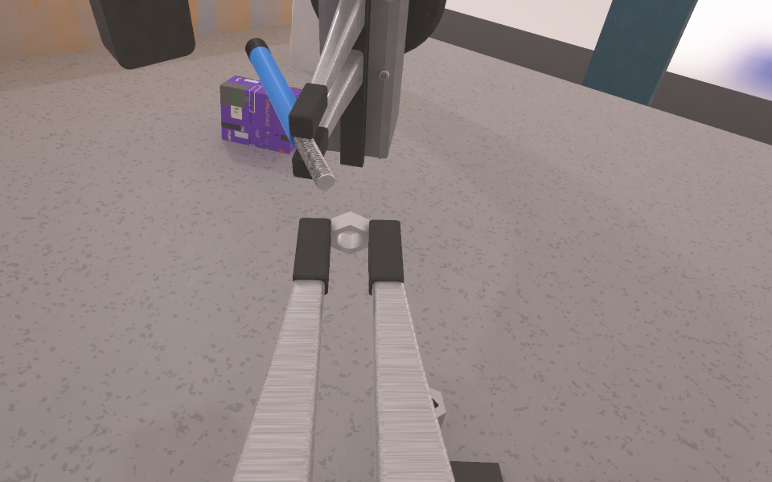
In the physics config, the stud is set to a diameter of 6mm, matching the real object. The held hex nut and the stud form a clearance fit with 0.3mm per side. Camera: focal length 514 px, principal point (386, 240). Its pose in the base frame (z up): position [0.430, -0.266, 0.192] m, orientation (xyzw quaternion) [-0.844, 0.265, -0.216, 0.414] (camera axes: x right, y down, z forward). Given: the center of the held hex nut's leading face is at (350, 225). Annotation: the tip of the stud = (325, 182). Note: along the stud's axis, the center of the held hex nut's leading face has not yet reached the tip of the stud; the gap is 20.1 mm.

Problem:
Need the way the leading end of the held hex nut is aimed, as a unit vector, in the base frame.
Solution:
[0.57, 0.79, 0.21]
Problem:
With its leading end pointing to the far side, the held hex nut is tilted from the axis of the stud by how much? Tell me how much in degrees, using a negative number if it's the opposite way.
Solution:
6.2
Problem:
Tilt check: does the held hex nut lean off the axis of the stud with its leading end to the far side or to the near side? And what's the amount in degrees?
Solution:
6.2° to the far side
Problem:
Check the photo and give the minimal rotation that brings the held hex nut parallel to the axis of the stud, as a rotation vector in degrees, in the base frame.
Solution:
[-5, -2, 20]
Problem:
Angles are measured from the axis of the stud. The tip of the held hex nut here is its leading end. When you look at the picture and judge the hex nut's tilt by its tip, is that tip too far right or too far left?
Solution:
The tip is too far right.
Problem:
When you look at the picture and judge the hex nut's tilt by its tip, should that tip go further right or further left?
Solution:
The tip should go further left.
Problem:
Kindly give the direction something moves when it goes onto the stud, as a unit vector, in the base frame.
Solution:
[0.25, 0.96, 0.14]
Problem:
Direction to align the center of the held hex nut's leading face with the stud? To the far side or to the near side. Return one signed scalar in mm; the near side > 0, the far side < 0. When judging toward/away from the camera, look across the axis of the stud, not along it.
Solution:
-1.2
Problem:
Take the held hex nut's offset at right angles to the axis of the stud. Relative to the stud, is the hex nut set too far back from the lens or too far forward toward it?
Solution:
Too far forward toward the lens, 1.2 mm.
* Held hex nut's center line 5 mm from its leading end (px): (349, 239)
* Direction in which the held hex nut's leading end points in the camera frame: [-0.03, -0.73, 0.68]
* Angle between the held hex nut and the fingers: 0.0°
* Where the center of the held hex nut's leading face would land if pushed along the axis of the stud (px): (325, 179)
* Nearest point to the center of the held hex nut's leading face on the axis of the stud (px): (349, 229)
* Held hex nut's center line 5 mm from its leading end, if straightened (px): (356, 238)
